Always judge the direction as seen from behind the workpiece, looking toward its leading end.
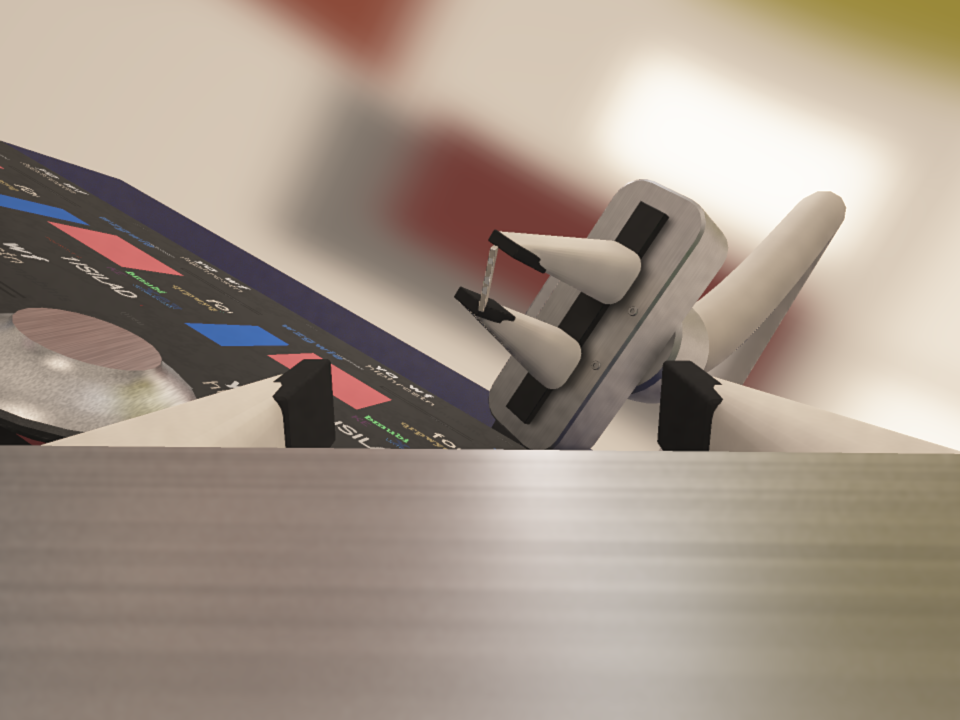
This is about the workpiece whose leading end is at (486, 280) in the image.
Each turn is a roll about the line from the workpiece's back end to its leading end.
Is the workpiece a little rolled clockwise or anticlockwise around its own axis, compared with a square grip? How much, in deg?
clockwise, 20 deg
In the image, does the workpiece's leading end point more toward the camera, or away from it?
toward
